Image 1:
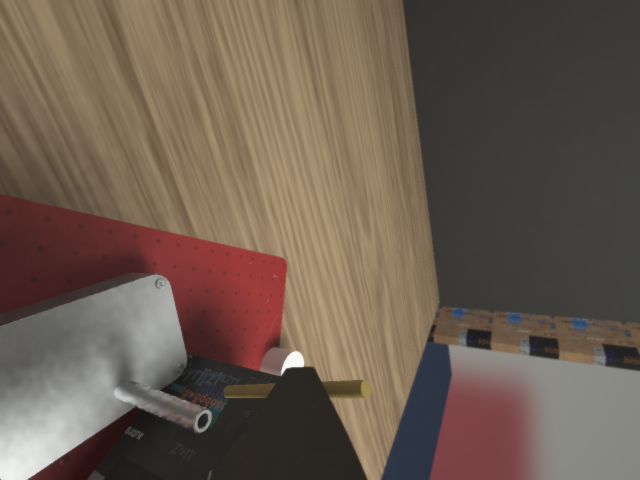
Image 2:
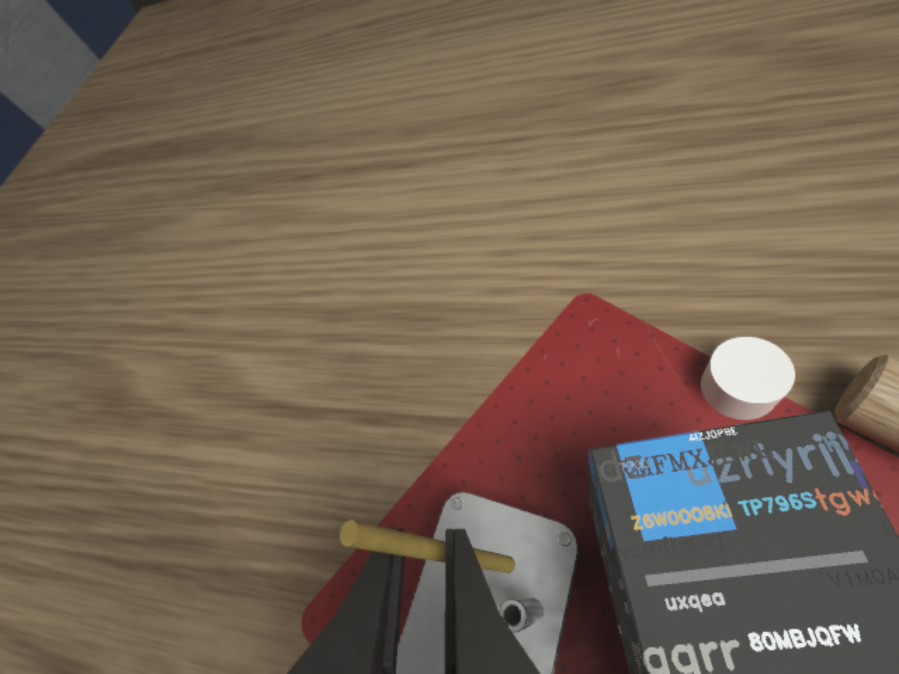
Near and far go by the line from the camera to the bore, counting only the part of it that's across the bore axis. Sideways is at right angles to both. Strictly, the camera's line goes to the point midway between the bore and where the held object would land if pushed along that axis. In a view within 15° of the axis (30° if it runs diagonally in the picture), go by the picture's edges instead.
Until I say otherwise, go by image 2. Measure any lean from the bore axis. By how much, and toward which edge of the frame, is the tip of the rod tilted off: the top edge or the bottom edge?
2° toward the bottom edge

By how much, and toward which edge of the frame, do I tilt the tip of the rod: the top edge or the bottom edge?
2° toward the top edge

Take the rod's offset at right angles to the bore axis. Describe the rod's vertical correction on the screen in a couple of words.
Move it down

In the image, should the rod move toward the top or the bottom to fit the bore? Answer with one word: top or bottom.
bottom

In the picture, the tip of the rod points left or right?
right

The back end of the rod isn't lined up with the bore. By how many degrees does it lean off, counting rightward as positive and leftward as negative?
-18°

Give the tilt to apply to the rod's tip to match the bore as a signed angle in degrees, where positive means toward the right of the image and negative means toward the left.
-18°
